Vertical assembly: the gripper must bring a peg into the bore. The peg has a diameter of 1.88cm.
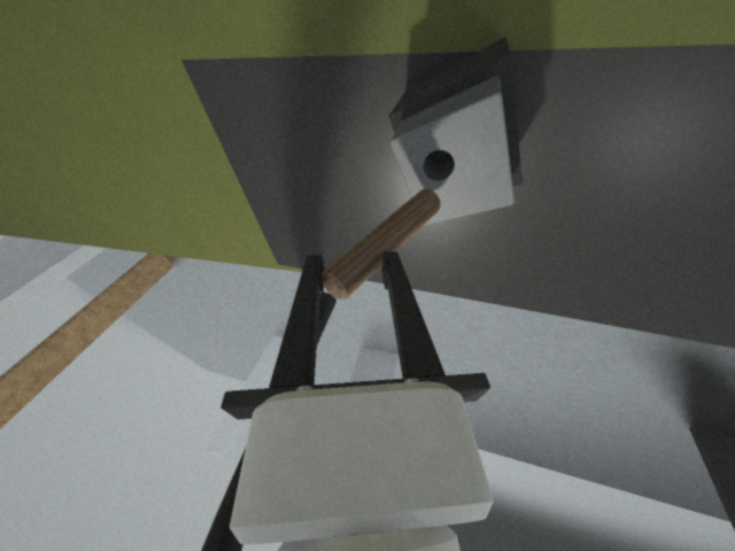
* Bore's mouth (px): (438,166)
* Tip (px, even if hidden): (429,200)
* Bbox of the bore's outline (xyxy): [422, 149, 454, 180]
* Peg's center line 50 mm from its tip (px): (385,239)
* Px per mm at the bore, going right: 1.5
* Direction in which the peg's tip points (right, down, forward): [0.64, -0.62, 0.46]
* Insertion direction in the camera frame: [0.28, -0.74, 0.60]
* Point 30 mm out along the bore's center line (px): (432,189)
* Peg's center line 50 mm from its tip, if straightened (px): (417,248)
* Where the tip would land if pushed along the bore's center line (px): (432,190)
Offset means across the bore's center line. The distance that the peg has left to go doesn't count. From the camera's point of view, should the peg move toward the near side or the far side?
Toward the near side.
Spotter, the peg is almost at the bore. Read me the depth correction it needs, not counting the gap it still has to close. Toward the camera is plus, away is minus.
+18 mm
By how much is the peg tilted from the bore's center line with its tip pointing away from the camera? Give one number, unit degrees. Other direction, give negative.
-3
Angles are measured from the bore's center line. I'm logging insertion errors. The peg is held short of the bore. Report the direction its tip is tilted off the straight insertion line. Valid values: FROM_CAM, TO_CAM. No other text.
TO_CAM
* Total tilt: 23°
